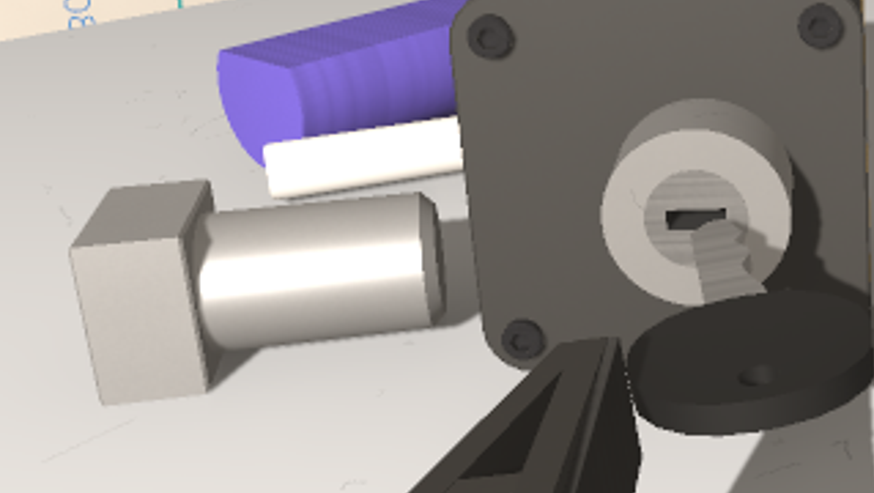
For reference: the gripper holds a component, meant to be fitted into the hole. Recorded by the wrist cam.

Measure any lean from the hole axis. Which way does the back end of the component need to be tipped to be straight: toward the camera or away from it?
The back end needs to be tipped away from the camera.
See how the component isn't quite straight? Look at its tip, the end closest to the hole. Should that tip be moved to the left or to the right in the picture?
Right
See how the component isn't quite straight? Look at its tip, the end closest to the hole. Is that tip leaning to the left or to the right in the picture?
Left
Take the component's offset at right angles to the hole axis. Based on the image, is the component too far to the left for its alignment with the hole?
No
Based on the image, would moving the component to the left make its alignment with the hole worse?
No
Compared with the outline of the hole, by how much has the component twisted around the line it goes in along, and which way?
Anticlockwise, 6°.
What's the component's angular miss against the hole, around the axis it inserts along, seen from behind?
6 degrees counterclockwise
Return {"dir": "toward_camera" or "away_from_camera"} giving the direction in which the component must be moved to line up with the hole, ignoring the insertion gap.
{"dir": "away_from_camera"}
